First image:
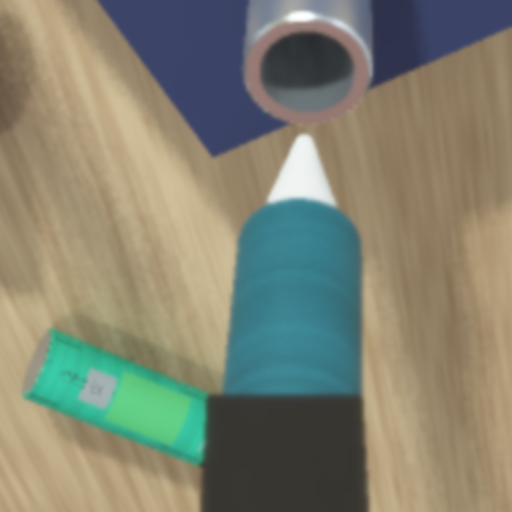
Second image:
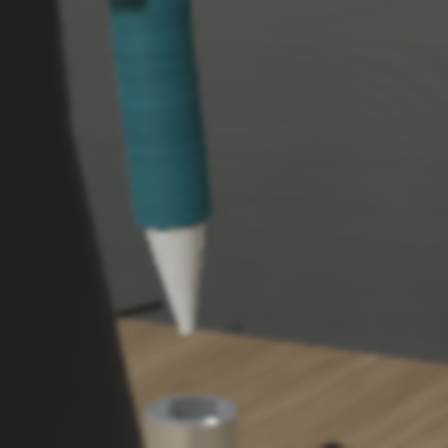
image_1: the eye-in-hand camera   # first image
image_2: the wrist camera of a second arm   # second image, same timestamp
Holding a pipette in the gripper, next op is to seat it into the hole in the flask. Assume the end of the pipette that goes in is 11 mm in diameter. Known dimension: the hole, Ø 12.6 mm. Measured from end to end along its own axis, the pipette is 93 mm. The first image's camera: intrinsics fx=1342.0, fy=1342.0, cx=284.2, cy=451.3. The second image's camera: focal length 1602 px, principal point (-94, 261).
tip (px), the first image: (304, 142)
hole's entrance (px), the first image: (307, 73)
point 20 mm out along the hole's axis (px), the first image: (303, 170)
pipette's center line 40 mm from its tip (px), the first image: (294, 351)
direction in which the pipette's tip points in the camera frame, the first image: [0.04, -0.70, 0.71]
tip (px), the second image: (187, 332)
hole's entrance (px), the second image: (190, 408)
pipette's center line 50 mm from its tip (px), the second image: (156, 65)
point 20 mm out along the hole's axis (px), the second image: (186, 304)
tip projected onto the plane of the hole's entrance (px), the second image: (190, 408)
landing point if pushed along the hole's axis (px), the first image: (307, 73)
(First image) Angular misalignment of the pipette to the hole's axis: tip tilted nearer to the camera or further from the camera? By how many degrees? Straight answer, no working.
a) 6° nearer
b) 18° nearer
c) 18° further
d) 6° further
d
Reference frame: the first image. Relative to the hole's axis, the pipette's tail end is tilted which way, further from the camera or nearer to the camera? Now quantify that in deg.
nearer, 6°
